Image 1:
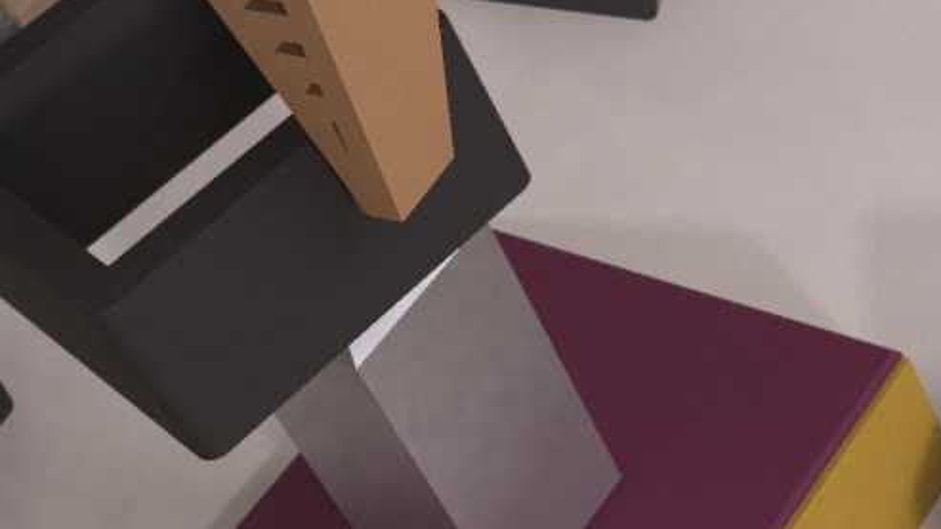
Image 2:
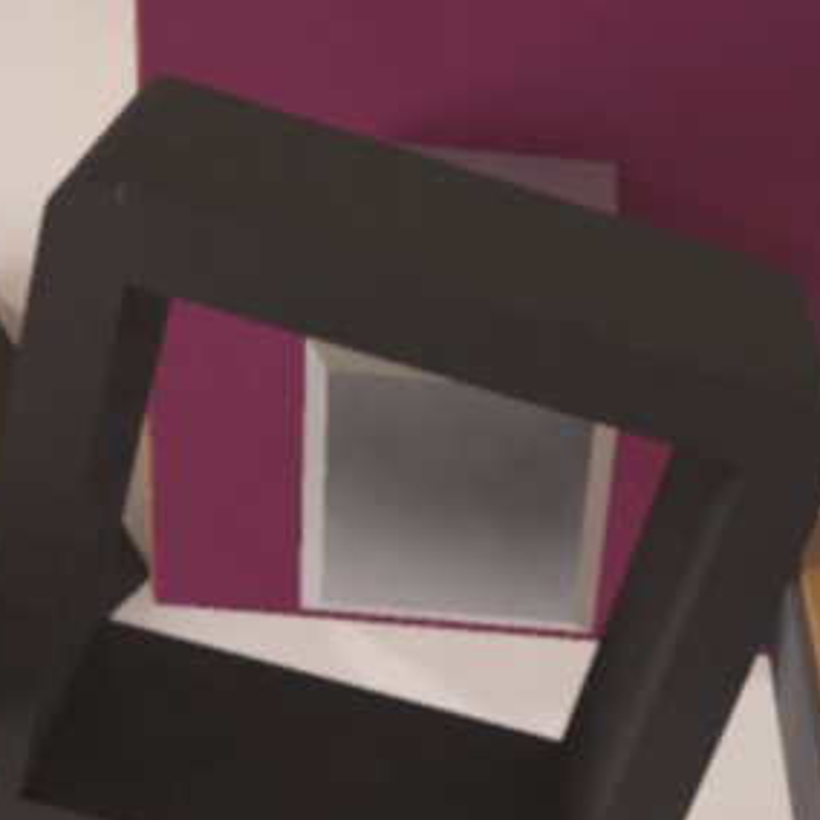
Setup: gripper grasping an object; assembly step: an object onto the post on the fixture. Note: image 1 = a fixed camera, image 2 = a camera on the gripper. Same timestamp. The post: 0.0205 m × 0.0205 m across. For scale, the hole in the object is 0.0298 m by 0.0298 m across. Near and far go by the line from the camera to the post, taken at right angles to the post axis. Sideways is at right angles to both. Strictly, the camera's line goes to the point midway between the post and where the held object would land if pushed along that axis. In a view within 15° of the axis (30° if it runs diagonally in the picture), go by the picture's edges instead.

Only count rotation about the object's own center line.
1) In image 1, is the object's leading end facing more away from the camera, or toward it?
away

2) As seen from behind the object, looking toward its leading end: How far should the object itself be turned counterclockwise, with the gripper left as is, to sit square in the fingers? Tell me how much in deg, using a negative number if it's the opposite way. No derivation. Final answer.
+17.5

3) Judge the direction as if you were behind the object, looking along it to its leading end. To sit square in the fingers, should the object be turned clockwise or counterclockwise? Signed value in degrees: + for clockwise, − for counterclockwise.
-17.5
